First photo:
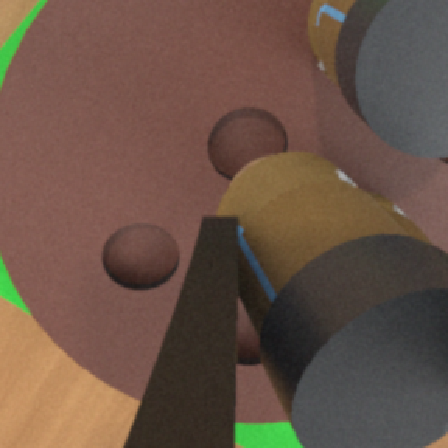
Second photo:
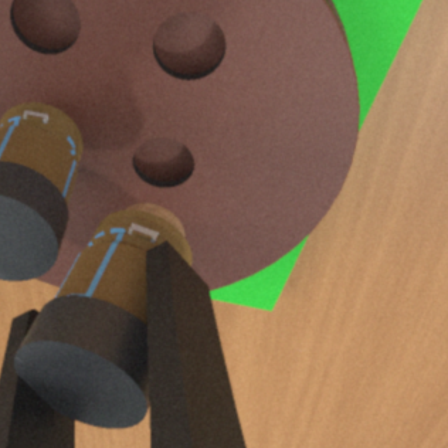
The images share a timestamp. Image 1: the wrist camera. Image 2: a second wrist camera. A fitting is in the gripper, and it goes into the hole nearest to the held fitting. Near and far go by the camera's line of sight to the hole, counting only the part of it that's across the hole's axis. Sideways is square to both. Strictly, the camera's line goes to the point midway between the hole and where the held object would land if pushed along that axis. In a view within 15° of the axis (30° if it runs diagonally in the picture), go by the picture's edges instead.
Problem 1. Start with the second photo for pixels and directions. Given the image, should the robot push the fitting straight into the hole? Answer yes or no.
No. Tilt the fitting's tail end 11.1° to the right, pivoting on its tip. Then push it straight in.
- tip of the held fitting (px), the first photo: (269, 195)
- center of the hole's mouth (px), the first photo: (247, 146)
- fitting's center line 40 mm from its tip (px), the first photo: (371, 340)
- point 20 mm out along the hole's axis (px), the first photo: (263, 181)
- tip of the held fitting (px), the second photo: (152, 228)
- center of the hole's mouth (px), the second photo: (163, 163)
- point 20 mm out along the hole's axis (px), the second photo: (155, 210)
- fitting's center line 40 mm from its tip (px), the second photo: (94, 355)
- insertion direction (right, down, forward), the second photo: [0.16, -0.70, 0.70]
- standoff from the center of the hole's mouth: 27 mm
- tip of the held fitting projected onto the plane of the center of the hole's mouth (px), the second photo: (163, 163)
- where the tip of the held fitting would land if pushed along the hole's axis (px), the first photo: (247, 146)
